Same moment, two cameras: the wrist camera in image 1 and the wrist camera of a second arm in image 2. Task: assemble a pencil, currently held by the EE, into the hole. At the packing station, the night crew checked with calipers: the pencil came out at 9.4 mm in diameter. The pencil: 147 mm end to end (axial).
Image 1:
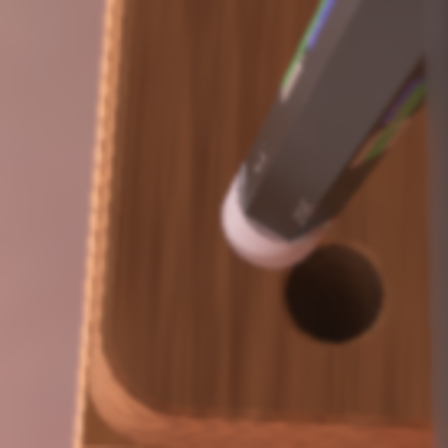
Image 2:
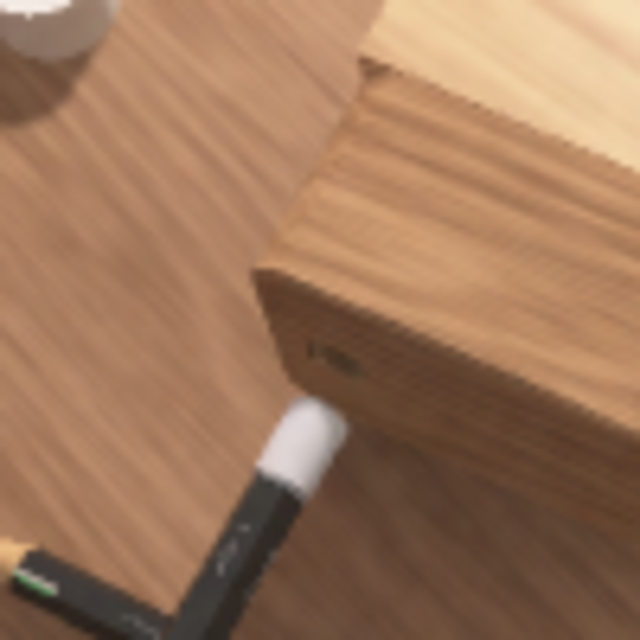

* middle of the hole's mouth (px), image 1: (335, 292)
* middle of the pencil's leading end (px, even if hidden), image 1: (272, 219)
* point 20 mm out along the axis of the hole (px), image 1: (366, 259)
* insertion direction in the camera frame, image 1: [-0.13, 0.33, 0.93]
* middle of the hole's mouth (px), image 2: (335, 361)
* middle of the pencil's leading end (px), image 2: (323, 409)
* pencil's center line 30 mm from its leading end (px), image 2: (228, 577)
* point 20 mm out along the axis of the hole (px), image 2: (274, 467)
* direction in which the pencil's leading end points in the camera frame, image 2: [0.44, -0.87, 0.23]
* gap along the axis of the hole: 0.0107 m
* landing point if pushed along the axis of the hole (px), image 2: (356, 351)
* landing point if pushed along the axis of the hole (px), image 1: (259, 239)

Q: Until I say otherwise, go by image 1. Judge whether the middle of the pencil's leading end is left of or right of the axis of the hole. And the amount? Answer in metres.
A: left, 0.0075 m

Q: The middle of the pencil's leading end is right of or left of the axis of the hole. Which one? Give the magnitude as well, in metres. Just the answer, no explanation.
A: left, 0.0075 m

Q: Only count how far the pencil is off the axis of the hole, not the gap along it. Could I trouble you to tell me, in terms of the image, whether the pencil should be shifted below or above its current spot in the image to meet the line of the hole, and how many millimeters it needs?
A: Below, 5.1 mm

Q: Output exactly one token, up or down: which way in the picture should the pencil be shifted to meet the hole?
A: down

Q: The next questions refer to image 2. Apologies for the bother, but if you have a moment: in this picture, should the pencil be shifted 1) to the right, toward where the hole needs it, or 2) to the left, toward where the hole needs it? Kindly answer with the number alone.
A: 2

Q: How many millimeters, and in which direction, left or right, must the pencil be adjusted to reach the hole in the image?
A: 2.1 mm, left
